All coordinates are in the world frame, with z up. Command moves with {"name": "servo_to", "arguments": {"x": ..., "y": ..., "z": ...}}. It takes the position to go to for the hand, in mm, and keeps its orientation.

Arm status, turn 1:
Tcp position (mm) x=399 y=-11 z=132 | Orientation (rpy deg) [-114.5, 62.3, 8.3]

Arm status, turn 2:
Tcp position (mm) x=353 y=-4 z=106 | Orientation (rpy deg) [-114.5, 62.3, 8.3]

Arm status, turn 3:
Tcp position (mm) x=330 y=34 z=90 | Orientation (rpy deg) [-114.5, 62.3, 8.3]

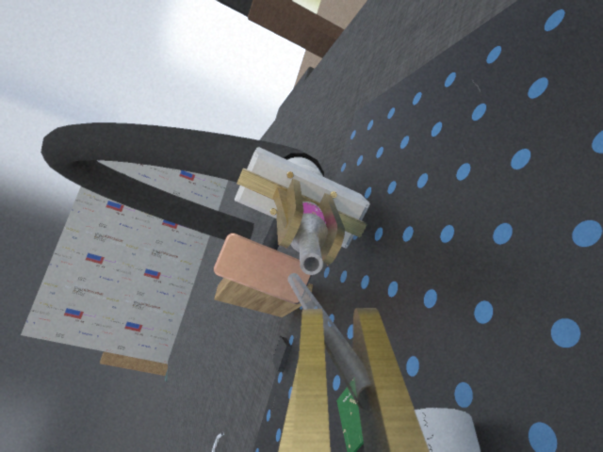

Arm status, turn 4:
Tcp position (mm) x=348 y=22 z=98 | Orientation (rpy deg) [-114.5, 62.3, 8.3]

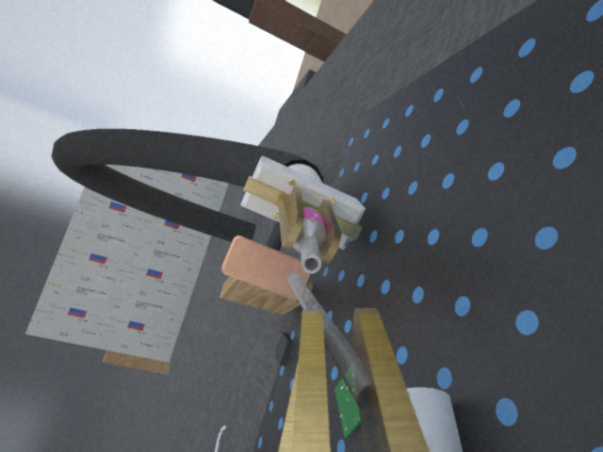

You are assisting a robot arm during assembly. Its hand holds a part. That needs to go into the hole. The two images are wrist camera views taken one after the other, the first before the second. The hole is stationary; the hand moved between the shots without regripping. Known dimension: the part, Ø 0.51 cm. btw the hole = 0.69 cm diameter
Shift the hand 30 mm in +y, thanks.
{"name": "servo_to", "arguments": {"x": 348, "y": 52, "z": 98}}
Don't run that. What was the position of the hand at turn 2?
x=353 y=-4 z=106
